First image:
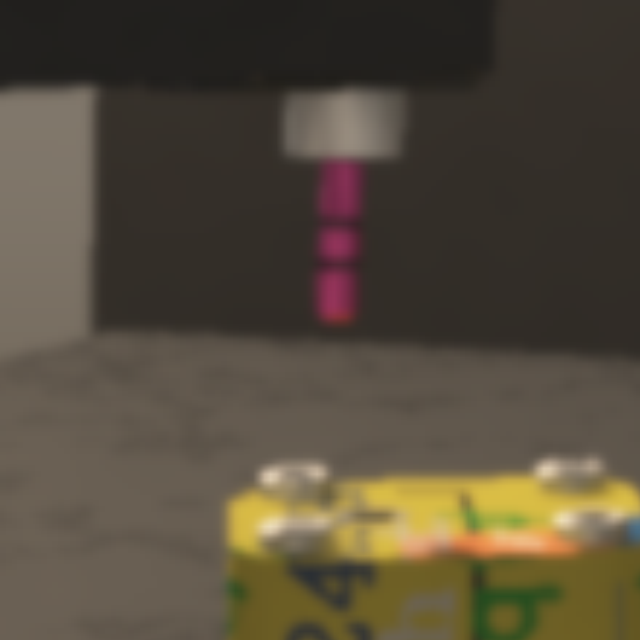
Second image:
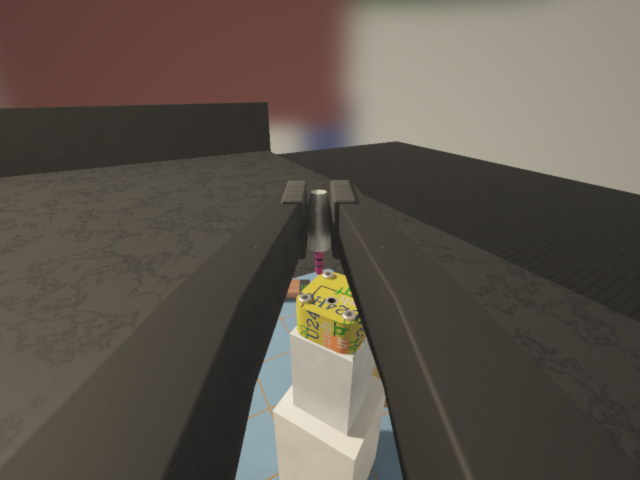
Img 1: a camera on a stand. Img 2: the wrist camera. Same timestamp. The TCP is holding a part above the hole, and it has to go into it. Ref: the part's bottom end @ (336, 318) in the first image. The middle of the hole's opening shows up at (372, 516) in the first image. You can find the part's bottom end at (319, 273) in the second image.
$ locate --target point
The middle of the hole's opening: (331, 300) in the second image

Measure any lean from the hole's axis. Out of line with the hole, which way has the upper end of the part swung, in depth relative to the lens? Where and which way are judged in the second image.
Away from the lens
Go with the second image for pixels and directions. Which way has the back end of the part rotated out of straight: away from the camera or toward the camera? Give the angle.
Away from the camera, 2°
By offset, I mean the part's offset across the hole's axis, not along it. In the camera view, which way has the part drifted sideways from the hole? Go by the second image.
To the left
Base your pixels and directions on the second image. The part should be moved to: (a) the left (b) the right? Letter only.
b
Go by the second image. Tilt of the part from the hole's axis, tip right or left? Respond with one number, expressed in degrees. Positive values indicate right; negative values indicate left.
1
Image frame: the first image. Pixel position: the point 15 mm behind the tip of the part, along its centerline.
(343, 142)
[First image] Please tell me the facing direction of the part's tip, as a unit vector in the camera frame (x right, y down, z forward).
[-0.03, 1.00, -0.09]
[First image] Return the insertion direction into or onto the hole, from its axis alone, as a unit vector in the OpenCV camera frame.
[-0.01, 1.00, -0.05]
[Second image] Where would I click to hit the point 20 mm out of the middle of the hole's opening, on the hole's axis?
(332, 266)
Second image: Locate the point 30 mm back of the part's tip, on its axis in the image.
(319, 213)
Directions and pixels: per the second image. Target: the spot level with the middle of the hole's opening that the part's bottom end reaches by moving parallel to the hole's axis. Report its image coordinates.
(319, 300)
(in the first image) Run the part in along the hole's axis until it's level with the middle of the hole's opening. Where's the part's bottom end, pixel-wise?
(333, 506)
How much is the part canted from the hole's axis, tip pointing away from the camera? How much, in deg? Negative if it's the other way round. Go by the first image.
-2
